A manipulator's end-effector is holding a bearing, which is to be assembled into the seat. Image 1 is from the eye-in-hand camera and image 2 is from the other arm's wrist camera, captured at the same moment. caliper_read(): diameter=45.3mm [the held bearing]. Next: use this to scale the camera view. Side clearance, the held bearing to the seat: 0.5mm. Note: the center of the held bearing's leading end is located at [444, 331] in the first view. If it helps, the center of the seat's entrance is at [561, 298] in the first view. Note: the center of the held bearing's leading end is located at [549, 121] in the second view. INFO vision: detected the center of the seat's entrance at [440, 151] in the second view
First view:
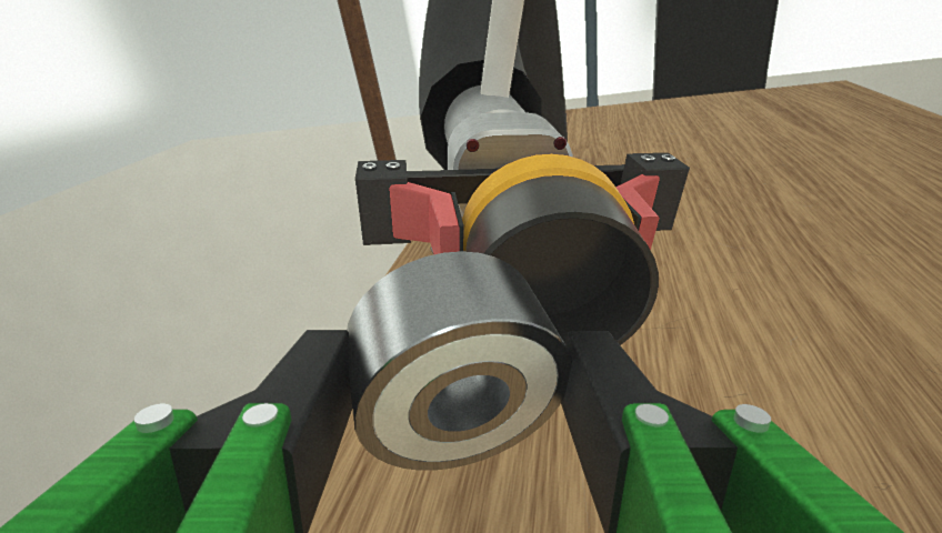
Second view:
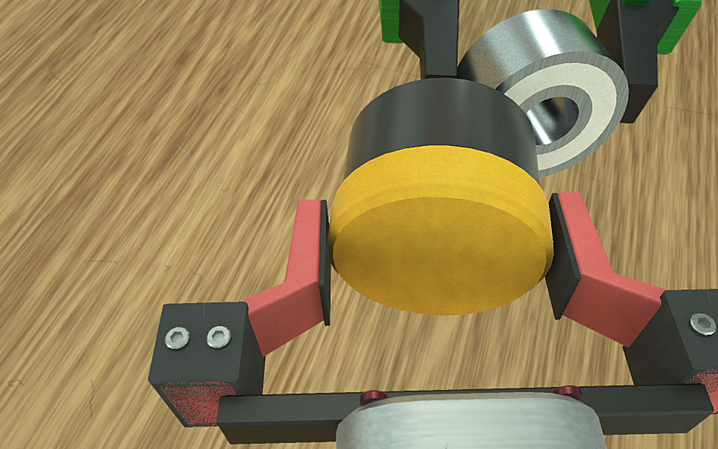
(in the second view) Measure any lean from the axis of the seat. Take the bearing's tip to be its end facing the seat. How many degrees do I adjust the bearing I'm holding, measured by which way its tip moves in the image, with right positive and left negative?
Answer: -16°

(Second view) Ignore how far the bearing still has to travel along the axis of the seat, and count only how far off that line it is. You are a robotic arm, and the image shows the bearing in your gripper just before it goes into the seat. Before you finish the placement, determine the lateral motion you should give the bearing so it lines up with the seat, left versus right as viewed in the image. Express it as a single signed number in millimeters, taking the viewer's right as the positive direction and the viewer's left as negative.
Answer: -29.9 mm
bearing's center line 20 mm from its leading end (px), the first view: [467, 398]
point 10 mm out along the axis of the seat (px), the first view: [569, 322]
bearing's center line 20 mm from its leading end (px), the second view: [524, 80]
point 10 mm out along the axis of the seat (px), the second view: [440, 125]
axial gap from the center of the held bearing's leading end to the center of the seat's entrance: 13.7 mm
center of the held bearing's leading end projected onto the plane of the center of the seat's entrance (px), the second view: [553, 156]
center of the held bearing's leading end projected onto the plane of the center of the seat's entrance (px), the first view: [446, 296]

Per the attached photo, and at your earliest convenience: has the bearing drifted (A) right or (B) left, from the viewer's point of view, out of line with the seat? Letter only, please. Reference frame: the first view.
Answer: B

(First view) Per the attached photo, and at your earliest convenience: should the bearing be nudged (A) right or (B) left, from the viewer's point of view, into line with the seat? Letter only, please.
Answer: A
